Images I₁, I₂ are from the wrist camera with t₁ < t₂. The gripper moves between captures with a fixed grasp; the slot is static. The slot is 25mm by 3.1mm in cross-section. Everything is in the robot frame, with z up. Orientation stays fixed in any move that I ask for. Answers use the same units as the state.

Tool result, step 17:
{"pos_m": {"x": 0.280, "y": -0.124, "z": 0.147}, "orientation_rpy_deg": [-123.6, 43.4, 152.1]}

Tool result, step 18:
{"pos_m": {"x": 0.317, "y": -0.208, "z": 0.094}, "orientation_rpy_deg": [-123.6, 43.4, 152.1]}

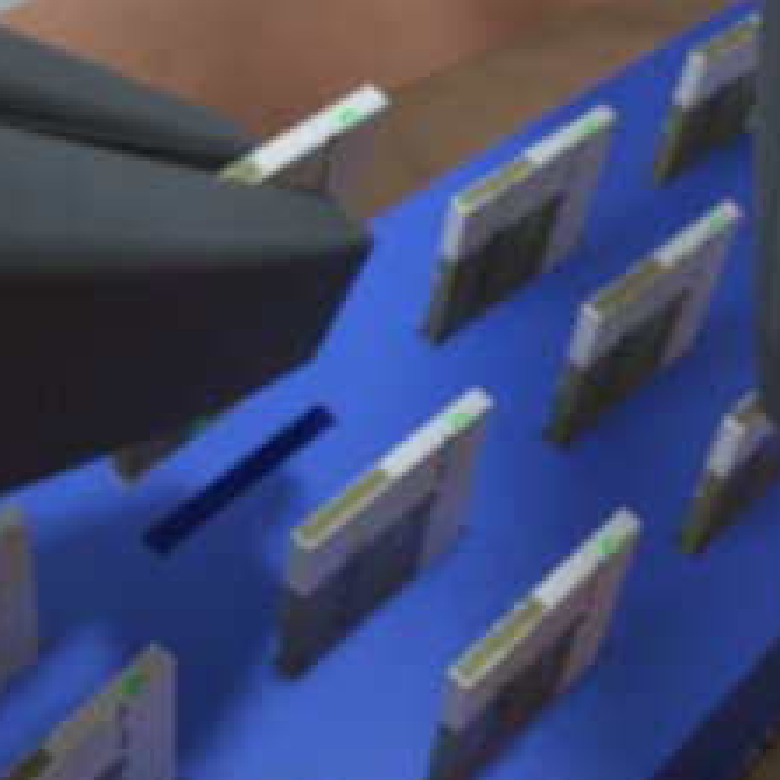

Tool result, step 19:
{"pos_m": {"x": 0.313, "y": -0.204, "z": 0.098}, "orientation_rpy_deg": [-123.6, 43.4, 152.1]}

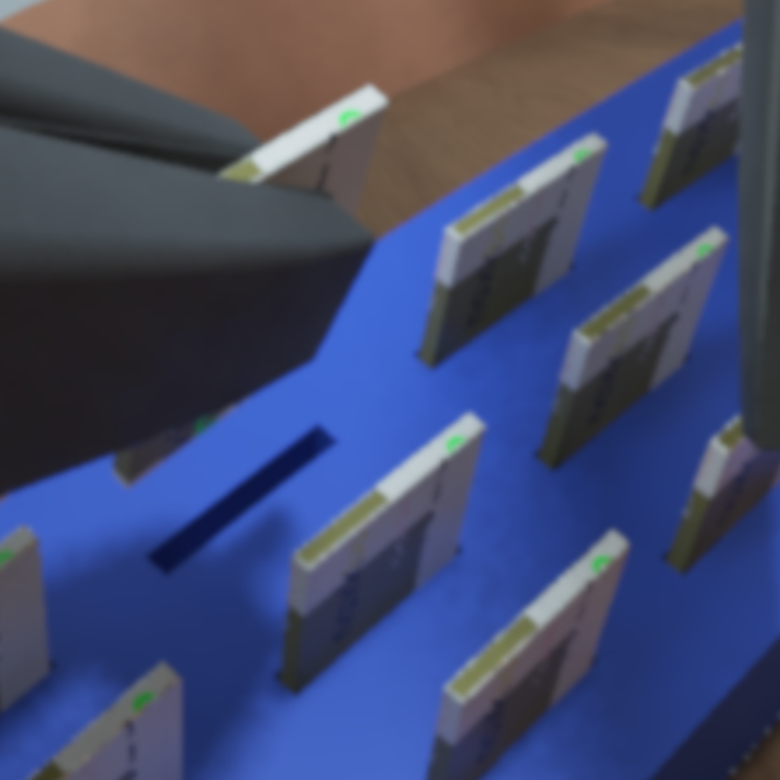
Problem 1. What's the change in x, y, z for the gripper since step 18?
{"x": -0.004, "y": 0.004, "z": 0.004}
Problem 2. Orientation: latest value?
[-123.6, 43.4, 152.1]
